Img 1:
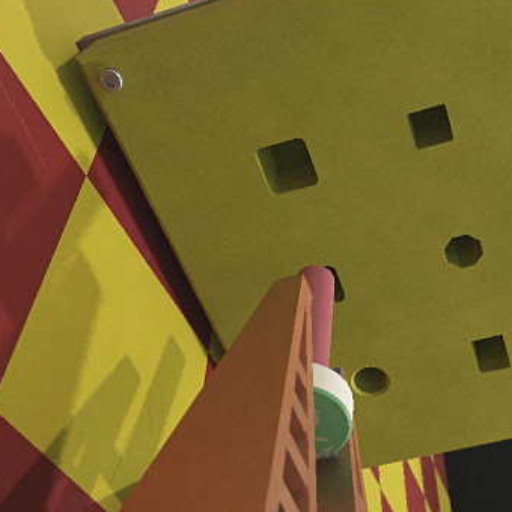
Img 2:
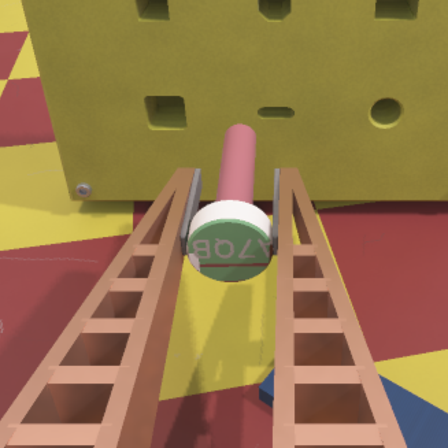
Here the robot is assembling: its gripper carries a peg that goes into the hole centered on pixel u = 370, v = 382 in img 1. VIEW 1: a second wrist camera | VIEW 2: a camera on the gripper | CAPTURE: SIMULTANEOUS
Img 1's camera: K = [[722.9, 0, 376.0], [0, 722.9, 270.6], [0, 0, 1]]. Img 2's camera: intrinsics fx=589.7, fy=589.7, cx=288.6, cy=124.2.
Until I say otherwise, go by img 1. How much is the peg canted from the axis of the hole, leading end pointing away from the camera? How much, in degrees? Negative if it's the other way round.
-1

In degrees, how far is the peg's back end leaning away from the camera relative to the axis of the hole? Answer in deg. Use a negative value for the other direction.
1

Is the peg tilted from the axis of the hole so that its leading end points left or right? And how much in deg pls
Left, 1°

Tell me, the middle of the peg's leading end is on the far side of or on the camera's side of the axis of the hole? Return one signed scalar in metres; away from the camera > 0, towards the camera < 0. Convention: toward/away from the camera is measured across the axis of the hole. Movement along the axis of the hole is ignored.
-0.036

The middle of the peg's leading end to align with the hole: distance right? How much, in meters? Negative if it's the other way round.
0.014

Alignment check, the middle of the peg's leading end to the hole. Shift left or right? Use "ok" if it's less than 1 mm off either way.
Right
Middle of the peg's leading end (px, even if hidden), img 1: (315, 279)
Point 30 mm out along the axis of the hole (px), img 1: (369, 475)
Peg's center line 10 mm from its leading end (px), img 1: (312, 307)
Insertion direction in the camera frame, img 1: [0.00, -0.53, 0.85]
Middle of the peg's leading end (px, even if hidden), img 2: (240, 135)
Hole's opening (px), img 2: (386, 113)
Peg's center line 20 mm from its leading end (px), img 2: (236, 183)
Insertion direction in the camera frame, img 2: [0.00, -0.53, 0.85]
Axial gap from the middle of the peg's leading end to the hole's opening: 0.011 m
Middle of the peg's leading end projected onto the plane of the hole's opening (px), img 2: (243, 113)
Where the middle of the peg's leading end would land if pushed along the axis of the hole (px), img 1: (319, 252)
